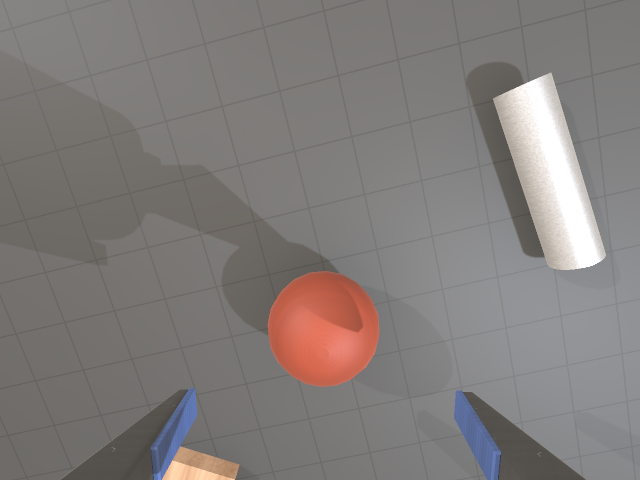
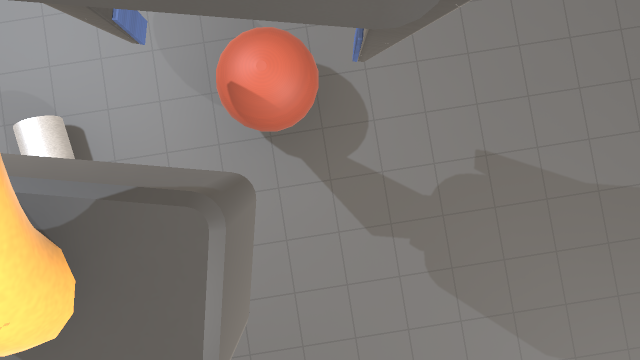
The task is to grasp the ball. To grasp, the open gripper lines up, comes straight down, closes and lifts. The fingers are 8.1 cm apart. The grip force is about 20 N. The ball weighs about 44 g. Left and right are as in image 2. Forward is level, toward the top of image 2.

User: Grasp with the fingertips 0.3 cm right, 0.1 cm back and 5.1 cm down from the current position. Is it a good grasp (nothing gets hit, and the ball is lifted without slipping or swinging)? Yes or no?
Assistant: Yes
